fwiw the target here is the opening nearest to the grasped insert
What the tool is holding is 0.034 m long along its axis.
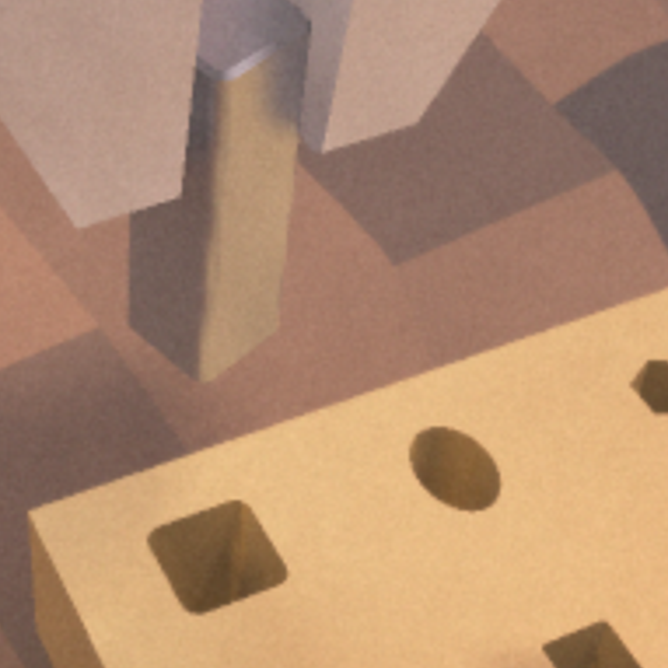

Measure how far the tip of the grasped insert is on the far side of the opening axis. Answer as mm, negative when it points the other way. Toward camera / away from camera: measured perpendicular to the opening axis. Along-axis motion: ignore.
+6
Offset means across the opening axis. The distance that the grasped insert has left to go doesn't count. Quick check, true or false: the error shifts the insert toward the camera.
False
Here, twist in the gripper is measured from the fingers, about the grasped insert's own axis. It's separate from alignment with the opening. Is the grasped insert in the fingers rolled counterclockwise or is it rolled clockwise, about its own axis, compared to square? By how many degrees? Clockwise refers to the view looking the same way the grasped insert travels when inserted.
20 degrees counterclockwise
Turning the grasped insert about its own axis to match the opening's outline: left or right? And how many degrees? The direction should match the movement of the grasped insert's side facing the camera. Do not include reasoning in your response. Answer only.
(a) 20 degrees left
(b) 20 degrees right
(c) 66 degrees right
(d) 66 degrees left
a
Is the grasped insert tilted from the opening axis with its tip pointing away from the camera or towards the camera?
Away
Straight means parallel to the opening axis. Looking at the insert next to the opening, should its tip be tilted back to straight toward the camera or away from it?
Its tip should be tilted back toward the camera.
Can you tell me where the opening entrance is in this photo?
[217, 555]
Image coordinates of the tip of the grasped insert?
[202, 326]
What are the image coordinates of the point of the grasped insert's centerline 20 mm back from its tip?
[213, 155]
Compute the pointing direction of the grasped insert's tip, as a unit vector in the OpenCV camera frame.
[-0.04, 0.69, 0.72]
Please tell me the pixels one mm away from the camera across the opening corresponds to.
9.4
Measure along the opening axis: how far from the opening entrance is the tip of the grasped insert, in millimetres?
22 mm
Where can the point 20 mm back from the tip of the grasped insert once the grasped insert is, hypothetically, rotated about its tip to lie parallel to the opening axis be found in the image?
[206, 139]
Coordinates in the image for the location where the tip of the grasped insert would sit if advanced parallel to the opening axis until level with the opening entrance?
[198, 496]
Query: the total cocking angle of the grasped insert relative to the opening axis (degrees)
5
